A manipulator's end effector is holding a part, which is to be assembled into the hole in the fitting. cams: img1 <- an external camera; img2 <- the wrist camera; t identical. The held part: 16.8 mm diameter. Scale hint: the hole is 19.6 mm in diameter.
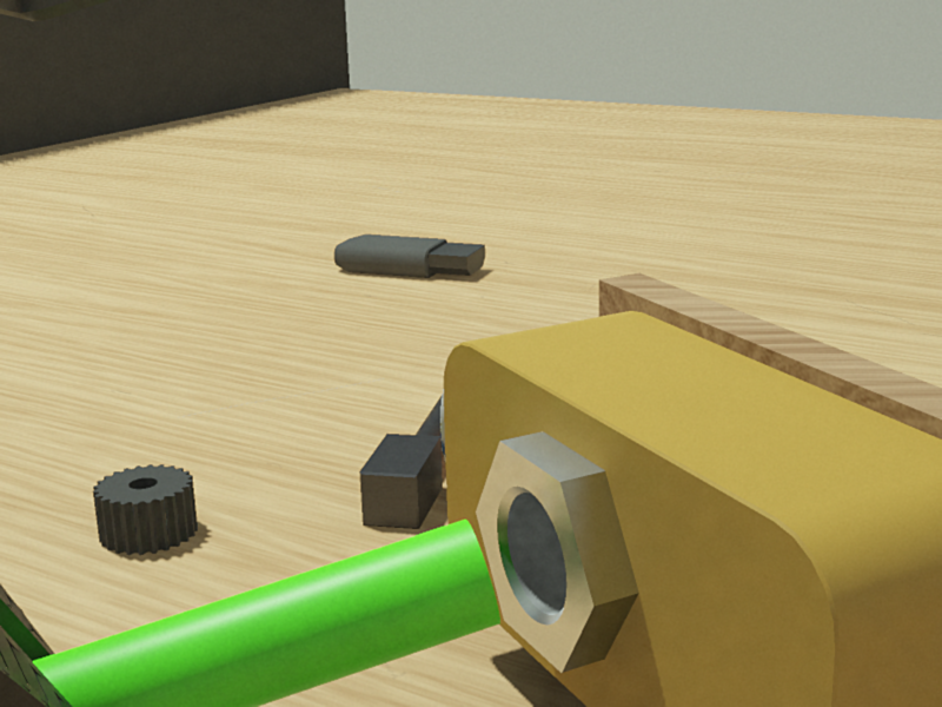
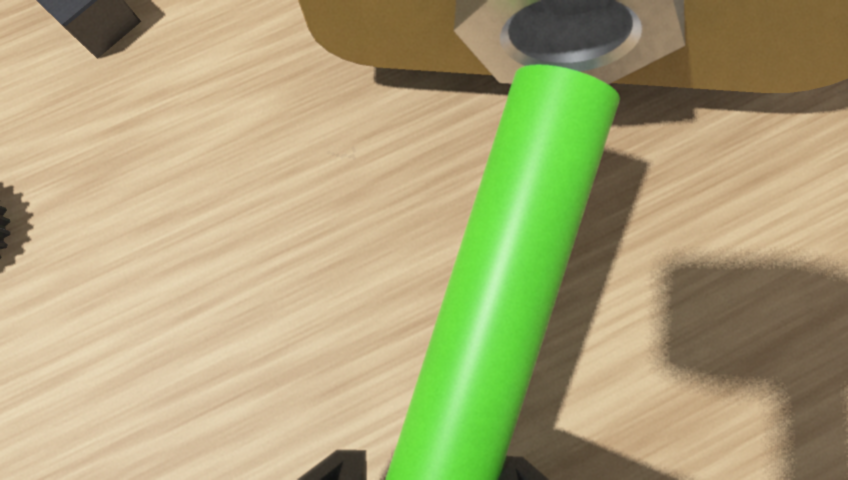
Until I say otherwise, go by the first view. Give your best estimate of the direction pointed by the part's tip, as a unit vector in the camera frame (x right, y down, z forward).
[0.95, -0.29, 0.14]

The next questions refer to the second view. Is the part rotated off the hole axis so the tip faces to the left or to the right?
right

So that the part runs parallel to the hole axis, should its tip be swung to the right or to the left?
left

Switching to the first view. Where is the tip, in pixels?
(482, 571)

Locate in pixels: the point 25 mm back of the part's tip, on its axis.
(326, 623)

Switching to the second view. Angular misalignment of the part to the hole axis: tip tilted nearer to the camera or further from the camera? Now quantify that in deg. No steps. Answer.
nearer, 9 degrees

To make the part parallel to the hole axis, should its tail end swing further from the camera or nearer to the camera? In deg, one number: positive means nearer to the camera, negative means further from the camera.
9

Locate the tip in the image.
(566, 87)

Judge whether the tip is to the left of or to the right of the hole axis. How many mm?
0 mm

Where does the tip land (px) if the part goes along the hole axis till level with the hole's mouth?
(567, 39)

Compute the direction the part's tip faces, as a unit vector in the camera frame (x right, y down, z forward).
[0.30, -0.95, 0.00]

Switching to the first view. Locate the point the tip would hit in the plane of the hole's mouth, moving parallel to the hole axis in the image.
(530, 558)

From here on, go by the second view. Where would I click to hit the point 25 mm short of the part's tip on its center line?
(518, 237)

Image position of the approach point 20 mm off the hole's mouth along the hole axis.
(565, 154)

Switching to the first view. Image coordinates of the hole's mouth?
(530, 555)

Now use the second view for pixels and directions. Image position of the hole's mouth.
(568, 37)

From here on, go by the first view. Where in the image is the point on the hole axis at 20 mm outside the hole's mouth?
(414, 586)
